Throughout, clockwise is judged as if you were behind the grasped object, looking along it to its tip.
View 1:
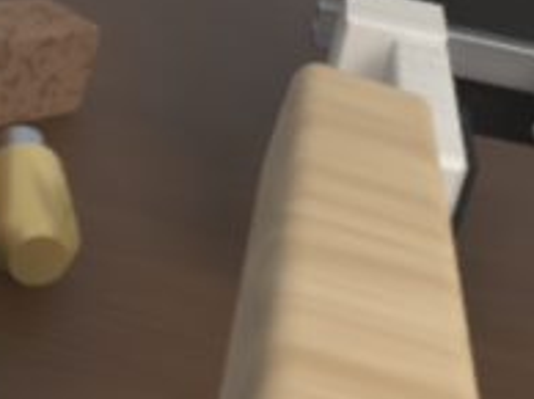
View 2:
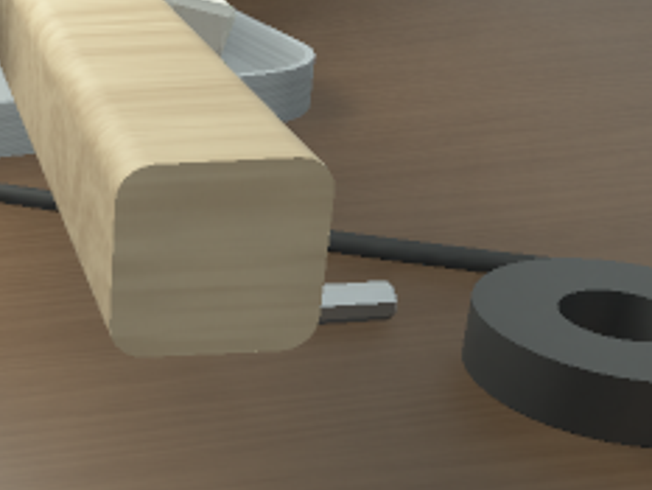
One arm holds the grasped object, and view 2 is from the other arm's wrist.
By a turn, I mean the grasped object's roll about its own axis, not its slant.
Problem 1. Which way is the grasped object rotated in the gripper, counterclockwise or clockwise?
clockwise
